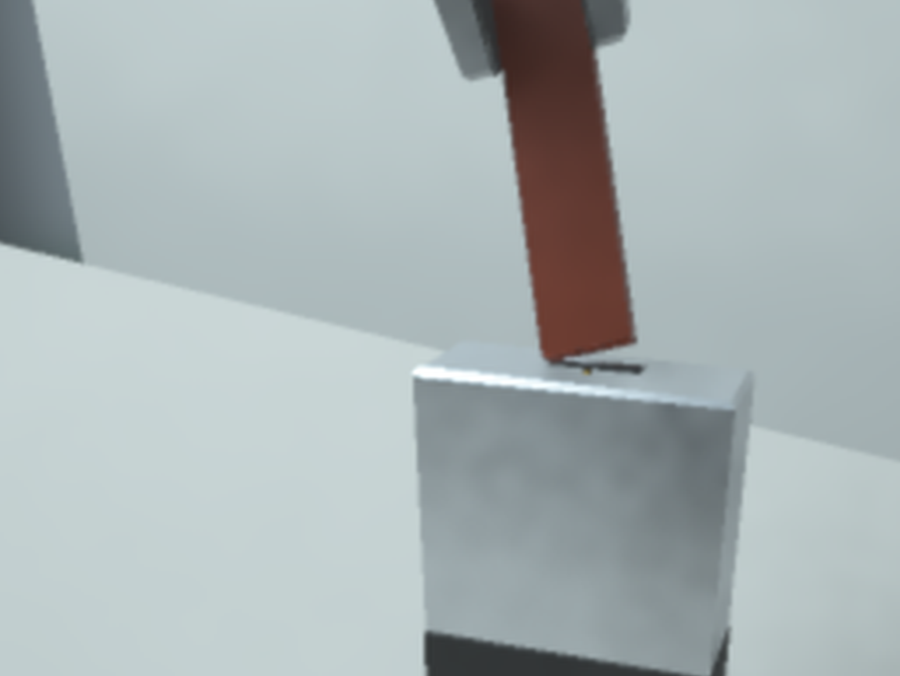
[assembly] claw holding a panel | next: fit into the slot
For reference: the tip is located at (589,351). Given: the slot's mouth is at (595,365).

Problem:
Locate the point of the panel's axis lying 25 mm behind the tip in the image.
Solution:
(572,228)
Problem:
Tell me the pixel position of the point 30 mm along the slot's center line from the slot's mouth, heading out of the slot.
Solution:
(600,211)
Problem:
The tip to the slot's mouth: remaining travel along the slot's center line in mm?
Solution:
4 mm
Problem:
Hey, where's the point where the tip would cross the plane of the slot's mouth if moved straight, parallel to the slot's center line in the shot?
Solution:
(588,372)
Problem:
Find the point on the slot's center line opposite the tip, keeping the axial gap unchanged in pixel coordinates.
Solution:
(596,344)
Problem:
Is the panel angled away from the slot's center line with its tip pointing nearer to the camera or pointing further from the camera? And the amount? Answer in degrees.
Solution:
30 degrees nearer
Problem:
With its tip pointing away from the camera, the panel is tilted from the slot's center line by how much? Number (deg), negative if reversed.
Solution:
-30
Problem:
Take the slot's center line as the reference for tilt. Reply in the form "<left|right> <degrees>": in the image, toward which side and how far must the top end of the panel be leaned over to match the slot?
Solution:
right 10
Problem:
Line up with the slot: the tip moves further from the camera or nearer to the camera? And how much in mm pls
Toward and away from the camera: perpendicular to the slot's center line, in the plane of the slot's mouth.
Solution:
Can't tell exactly from this view: somewhere between 1 mm nearer and 11 mm further. I'd look again from closer, or from another side.
